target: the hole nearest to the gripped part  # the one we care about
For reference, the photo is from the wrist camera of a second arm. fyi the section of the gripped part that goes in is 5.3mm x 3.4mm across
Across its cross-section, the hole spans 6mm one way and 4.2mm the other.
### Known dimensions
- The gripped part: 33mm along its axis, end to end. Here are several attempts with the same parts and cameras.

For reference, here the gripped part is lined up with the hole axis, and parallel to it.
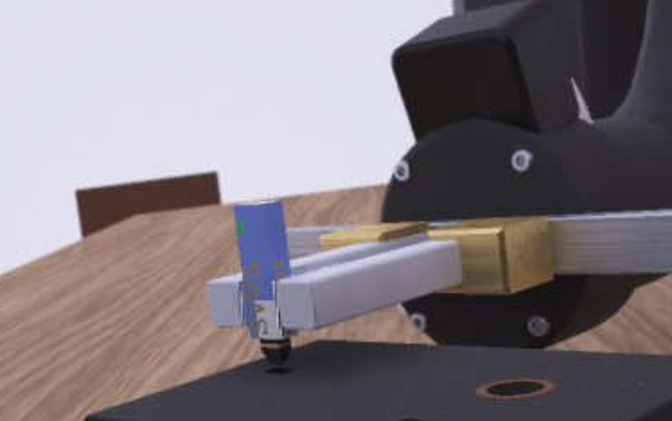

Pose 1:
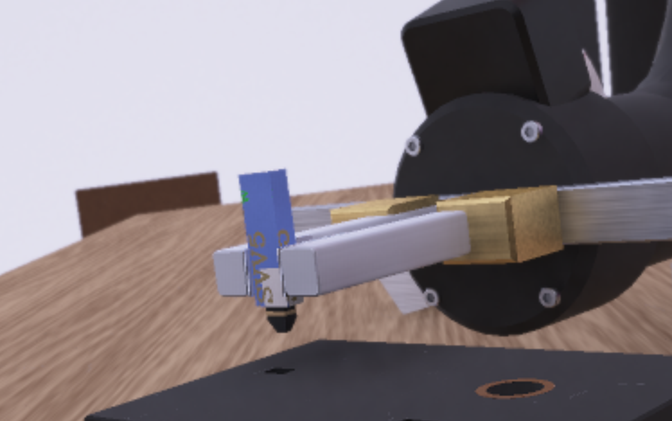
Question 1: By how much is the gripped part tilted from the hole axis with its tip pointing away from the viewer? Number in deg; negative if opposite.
-1
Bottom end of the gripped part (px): (284, 332)

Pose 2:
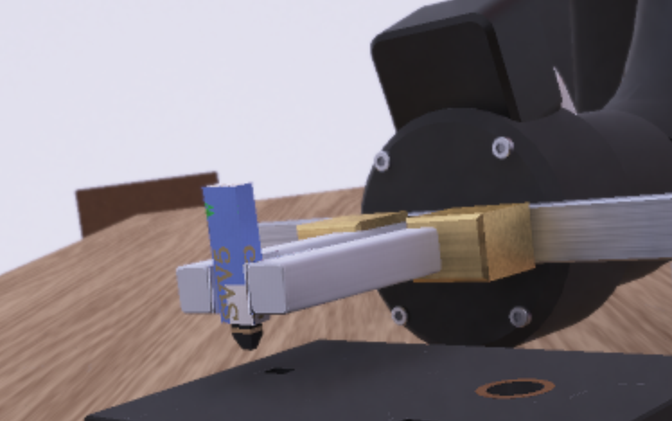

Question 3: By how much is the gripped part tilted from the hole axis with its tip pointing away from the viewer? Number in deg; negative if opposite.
3
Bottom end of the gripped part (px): (249, 349)

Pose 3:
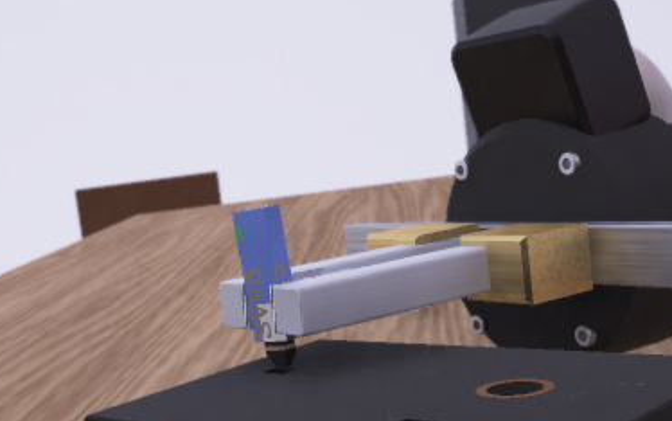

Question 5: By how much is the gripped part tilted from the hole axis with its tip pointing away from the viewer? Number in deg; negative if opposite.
-3
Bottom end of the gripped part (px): (283, 366)

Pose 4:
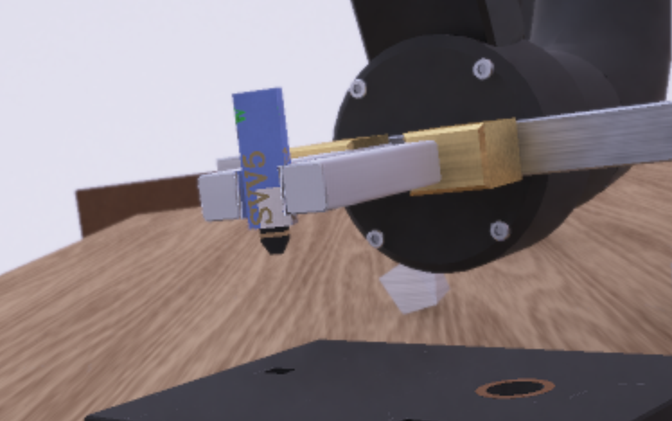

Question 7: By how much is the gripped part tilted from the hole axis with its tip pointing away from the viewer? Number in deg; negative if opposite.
0
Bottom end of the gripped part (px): (277, 254)

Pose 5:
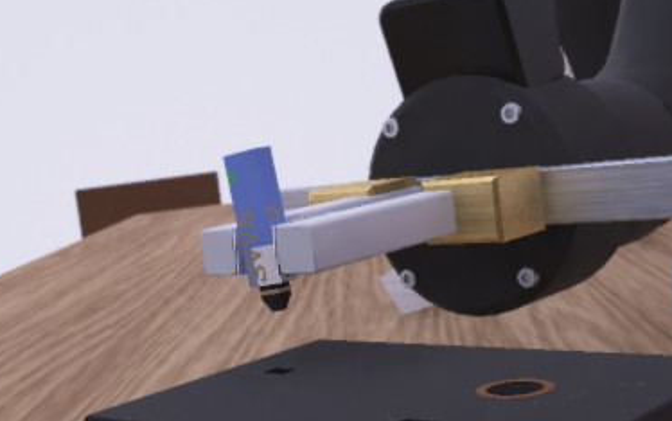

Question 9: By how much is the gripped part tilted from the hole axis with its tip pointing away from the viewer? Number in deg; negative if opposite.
-4
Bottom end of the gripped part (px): (279, 310)
